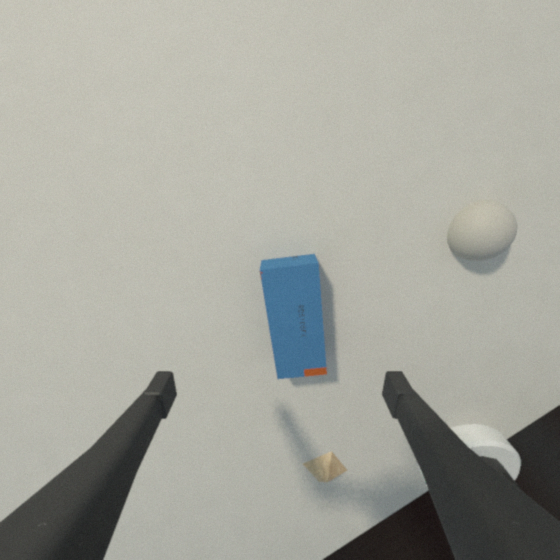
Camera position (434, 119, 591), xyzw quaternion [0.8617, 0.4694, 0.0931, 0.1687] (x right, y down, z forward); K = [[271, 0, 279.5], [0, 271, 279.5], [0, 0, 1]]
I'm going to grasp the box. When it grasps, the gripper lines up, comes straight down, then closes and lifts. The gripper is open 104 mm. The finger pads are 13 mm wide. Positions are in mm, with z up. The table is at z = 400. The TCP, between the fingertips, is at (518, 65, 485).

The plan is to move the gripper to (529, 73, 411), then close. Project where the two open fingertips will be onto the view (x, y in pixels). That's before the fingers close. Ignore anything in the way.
(228, 318) and (365, 318)

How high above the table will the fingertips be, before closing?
11 mm

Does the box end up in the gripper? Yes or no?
Yes
